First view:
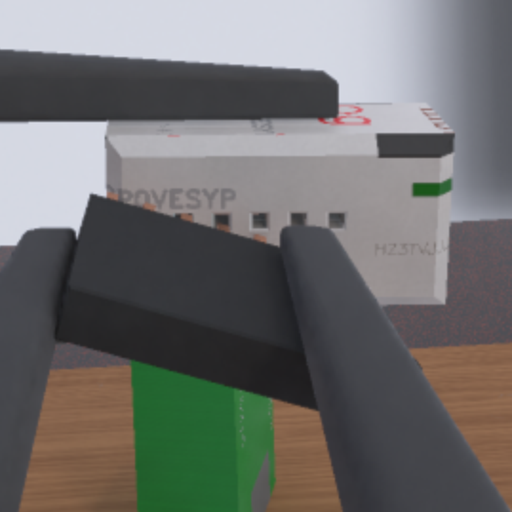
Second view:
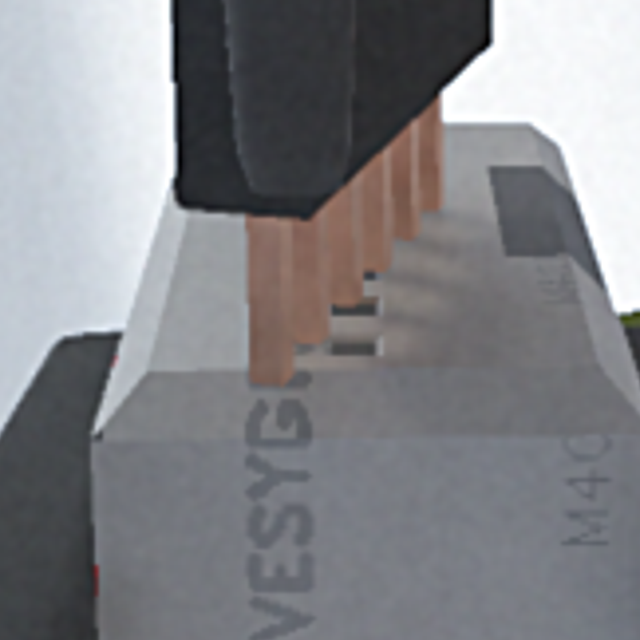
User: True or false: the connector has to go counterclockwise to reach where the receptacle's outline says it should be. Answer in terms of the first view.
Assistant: True.
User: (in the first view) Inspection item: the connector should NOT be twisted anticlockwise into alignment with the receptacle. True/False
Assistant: False
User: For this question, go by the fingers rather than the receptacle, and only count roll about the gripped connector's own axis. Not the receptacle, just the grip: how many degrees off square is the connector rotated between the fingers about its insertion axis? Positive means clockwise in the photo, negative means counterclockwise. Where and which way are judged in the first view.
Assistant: 17°
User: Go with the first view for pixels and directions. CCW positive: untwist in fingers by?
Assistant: +17°
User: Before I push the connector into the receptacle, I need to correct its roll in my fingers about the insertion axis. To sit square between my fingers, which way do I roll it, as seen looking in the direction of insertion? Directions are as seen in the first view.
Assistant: Counterclockwise
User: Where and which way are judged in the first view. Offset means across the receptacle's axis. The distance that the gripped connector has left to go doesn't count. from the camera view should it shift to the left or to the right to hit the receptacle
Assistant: to the right
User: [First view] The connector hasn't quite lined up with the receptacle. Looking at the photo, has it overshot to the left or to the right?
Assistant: It has overshot to the left.
